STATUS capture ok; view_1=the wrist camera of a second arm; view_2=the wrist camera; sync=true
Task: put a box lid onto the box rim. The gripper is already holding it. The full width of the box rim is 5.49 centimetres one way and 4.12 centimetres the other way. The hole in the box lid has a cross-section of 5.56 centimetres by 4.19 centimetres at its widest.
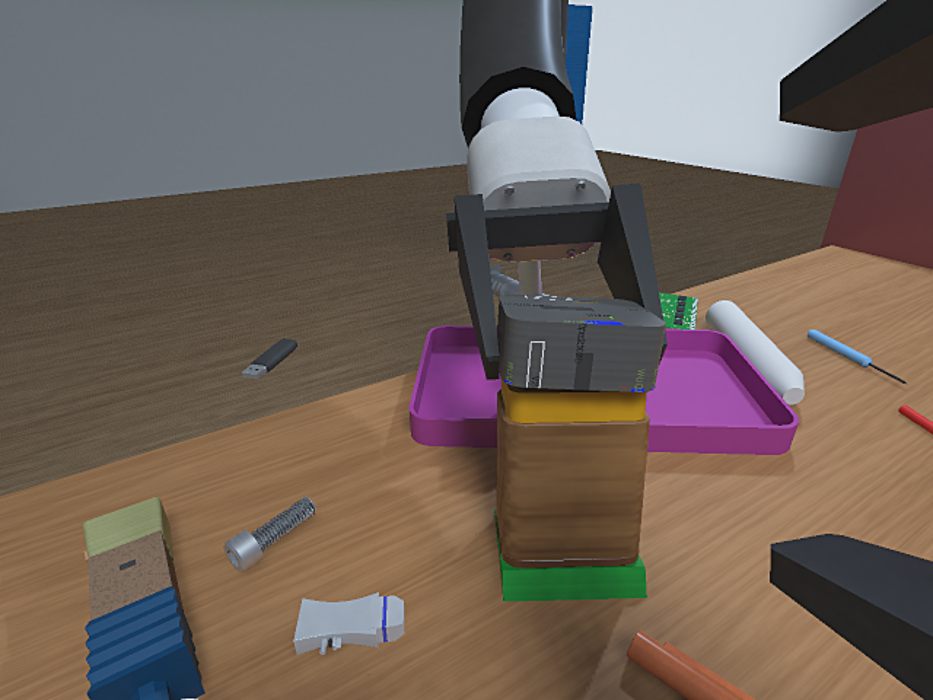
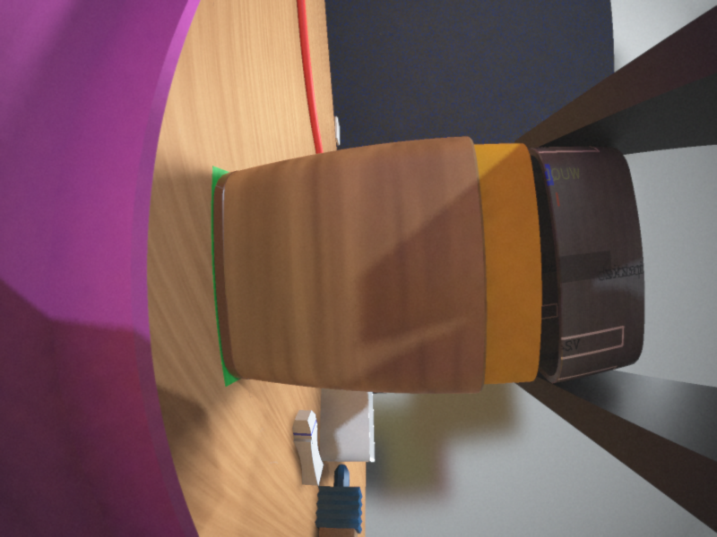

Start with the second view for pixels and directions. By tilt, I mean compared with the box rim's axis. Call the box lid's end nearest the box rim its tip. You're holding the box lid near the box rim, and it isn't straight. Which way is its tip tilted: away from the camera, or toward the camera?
toward
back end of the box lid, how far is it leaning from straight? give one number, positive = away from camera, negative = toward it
+2.7°
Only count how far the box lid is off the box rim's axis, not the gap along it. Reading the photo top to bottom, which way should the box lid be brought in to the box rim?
Toward the top
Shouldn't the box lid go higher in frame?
Yes
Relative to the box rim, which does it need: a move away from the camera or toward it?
toward
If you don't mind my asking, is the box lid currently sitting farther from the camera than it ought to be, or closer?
farther
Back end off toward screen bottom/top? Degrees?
Toward screen top, 3.6°
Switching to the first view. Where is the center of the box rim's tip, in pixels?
[569, 375]
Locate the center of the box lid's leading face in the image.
[569, 369]
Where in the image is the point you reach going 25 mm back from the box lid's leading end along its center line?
[576, 309]
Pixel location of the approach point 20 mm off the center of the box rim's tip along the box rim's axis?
[571, 329]
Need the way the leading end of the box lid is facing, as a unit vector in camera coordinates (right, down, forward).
[-0.05, 0.95, 0.31]
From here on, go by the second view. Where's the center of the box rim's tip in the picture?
[517, 262]
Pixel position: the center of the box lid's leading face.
[527, 266]
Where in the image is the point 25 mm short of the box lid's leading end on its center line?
[598, 257]
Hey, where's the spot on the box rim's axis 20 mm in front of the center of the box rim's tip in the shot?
[582, 259]
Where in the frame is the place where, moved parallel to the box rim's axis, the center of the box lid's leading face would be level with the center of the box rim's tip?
[513, 266]
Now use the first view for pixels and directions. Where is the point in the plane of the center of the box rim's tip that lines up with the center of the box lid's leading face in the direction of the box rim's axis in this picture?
[569, 379]
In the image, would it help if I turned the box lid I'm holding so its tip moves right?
Yes
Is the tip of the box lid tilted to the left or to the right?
The tip is tilted to the left.
